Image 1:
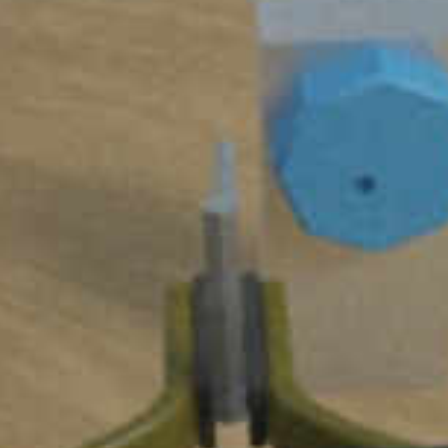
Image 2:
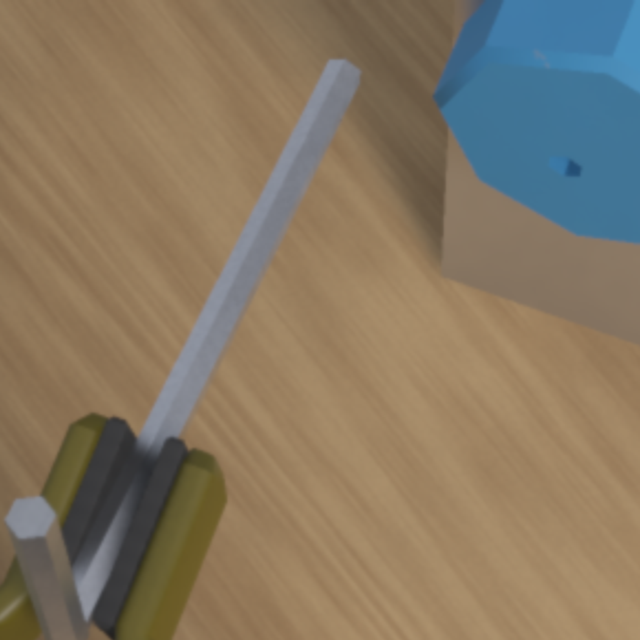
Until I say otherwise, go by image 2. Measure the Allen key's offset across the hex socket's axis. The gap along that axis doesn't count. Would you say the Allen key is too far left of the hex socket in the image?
Yes
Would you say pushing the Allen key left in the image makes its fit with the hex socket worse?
Yes
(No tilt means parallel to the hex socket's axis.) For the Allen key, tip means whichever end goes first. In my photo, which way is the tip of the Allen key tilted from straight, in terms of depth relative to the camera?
Away from the camera
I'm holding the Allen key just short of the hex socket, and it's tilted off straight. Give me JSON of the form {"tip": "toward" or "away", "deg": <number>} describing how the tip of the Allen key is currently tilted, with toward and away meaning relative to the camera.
{"tip": "away", "deg": 6}
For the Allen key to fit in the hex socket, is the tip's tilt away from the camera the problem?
Yes
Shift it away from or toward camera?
Away
